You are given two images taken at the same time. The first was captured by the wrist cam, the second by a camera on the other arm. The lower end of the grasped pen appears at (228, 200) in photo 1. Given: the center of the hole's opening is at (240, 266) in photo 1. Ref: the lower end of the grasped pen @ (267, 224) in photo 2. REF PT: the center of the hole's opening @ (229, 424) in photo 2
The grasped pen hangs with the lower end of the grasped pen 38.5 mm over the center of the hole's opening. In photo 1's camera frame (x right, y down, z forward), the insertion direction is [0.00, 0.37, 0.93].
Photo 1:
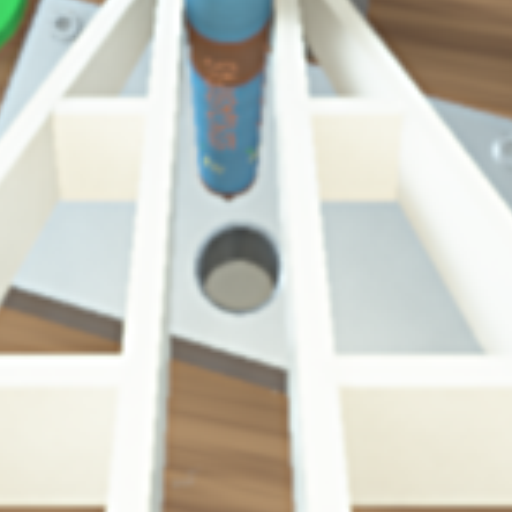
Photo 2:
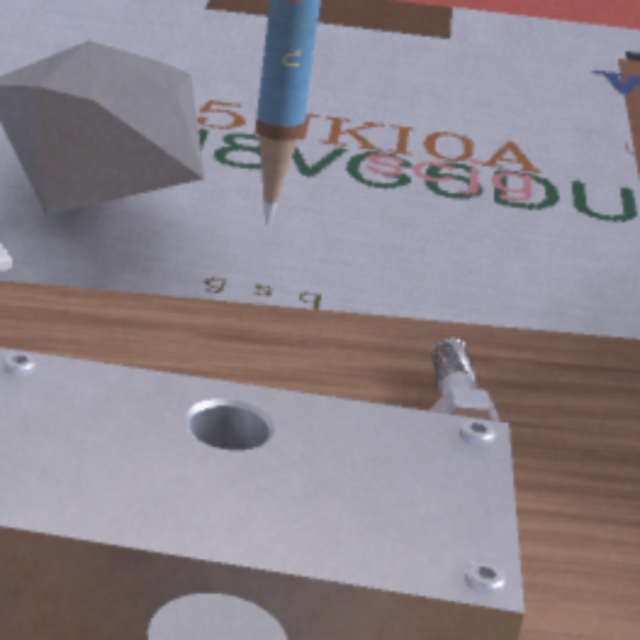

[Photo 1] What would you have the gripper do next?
It's lined up and straight, so push it straight in.
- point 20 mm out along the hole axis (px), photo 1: (241, 241)
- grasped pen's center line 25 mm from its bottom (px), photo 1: (228, 148)
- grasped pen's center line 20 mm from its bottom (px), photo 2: (282, 105)
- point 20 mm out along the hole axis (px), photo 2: (241, 321)
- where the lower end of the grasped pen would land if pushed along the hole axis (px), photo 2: (242, 430)
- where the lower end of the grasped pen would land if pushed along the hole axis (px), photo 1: (228, 256)
